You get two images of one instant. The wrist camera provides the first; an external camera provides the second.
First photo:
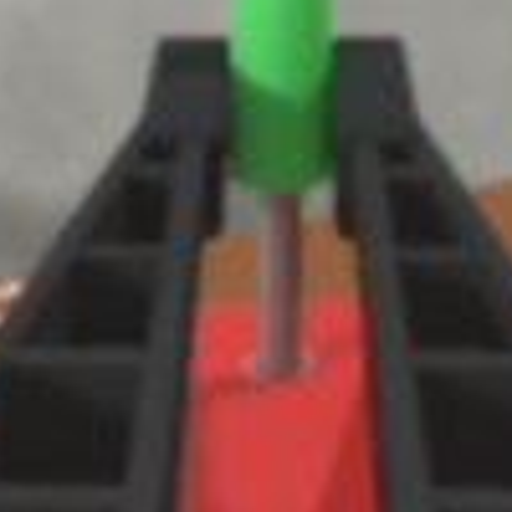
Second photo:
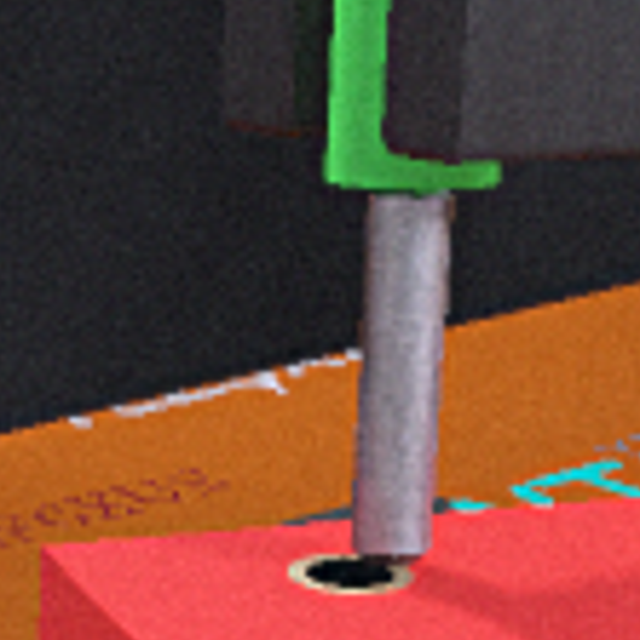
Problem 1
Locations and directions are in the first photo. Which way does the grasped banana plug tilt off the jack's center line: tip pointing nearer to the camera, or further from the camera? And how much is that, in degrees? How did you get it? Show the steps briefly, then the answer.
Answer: If it were straight, the grasped banana plug would be seen about 66° from end-on
It's seen about 62° from end-on
Its top leans 66 - 62 = 4° nearer to the camera, so its tip points further from the camera
So: Further, 4°
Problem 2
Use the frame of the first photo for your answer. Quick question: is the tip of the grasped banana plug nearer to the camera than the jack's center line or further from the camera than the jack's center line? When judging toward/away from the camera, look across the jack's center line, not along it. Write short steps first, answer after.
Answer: The first photo: tip at (278, 370), jack at (278, 363)
The second photo: tip at (389, 560), jack at (350, 574)
Let g be the gap along the axis, d the offset away from the first photo's camera, and s the offset to the right in the first photo
s ≈ -0.1 mm
In the first photo it looks -0.6 mm out along the axis: 0.91 g + 0.41 d = -0.6
In the second photo it looks 1.9 mm across the axis (right is positive): -0.8 d - 0.6 s = 1.9
Solving: g = 0.4 mm, d = -2.3 mm
So: Nearer
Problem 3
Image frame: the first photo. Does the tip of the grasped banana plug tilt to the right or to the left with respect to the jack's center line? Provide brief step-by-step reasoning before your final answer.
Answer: Tip at (278, 370)
30 mm back along its center line: (280, 35)
If it were straight, that would be at (231, 32)
The difference has a component of 47.7 px to the right
At about 12.25 px/mm, that's 47.7 / 12.25 = 3.9 mm
Its top leans asin(3.9 / 30) = 7° that way, so its tip points to the left
So: Left
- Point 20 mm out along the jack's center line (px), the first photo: (248, 143)
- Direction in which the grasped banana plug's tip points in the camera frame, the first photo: [0.00, 0.97, 0.26]
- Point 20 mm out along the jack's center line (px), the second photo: (380, 161)
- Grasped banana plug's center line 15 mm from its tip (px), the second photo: (407, 246)
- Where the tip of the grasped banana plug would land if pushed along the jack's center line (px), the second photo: (388, 567)
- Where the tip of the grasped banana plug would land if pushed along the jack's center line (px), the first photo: (278, 374)
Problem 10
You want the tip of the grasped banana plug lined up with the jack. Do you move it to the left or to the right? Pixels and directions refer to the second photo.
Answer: Left
